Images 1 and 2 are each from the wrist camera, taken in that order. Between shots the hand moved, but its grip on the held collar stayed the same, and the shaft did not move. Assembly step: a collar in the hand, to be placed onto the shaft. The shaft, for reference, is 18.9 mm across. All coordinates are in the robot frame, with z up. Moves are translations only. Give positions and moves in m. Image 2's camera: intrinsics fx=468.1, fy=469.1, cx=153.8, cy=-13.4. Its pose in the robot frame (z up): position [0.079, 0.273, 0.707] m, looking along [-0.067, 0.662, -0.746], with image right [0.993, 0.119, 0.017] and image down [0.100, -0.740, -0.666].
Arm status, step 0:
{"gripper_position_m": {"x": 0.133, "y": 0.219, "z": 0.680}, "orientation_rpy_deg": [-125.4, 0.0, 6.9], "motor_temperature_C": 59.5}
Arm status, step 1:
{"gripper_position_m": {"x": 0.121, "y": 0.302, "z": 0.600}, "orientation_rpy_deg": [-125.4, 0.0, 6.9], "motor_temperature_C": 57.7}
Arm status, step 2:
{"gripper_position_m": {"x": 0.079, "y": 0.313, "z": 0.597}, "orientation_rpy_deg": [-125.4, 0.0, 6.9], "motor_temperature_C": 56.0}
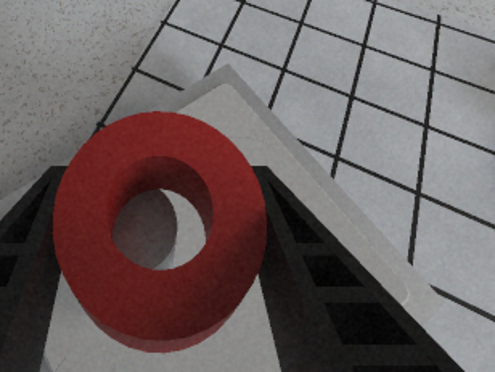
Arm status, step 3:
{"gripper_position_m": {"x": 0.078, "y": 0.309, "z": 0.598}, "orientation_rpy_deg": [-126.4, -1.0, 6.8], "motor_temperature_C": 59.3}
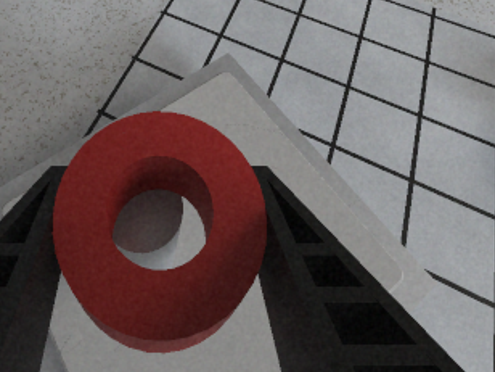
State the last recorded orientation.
[-126.4, -1.0, 6.8]
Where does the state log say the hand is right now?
{"x": 0.078, "y": 0.309, "z": 0.598}
